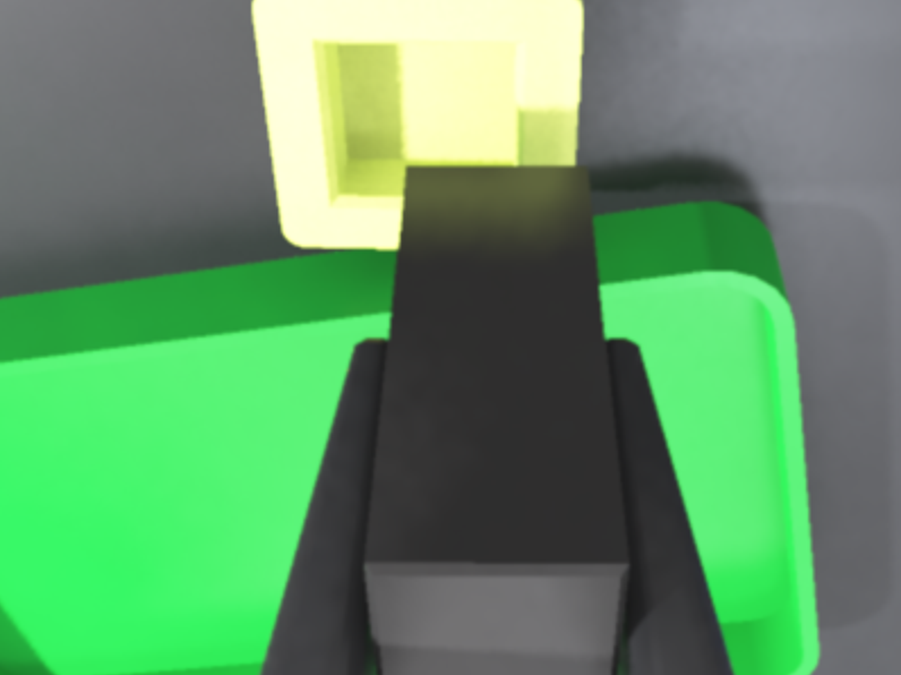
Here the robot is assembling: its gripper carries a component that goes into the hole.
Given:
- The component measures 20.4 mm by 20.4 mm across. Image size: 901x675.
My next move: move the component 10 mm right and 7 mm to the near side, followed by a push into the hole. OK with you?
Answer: Not yet. That move goes the wrong way. Move the component 10 mm left and 7 mm to the near side. Then guide it straight in.

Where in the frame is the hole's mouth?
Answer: (422, 129)

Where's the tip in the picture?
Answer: (496, 232)

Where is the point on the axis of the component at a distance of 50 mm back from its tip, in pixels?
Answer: (496, 602)

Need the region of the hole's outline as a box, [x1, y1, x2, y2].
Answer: [322, 46, 515, 204]

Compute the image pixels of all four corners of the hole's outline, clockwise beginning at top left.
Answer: (322, 46), (515, 49), (513, 204), (337, 201)

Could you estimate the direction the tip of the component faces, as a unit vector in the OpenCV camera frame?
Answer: [0.01, -0.60, 0.80]

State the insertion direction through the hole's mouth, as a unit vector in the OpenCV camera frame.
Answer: [0.04, -0.60, 0.80]

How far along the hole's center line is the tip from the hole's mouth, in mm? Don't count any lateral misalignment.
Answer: 10 mm

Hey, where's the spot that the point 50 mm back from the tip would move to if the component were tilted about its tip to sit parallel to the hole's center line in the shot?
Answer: (477, 602)

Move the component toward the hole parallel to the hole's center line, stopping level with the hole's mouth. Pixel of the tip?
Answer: (499, 181)
